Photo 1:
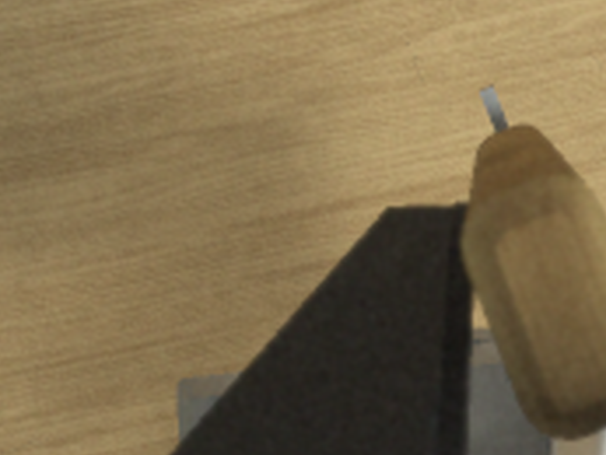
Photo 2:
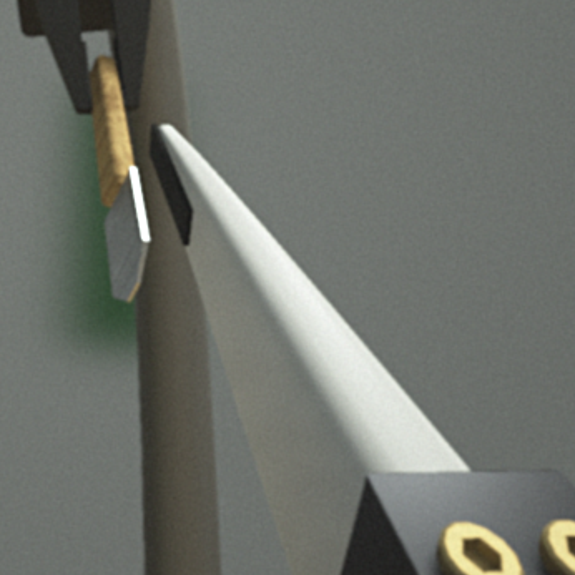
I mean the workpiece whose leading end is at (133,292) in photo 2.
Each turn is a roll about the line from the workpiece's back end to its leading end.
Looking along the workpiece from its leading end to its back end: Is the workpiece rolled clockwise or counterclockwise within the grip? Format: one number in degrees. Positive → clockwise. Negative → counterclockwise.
22.0

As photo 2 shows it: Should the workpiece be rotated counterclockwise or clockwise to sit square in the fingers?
Counterclockwise

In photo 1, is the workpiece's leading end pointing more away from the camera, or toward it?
Away
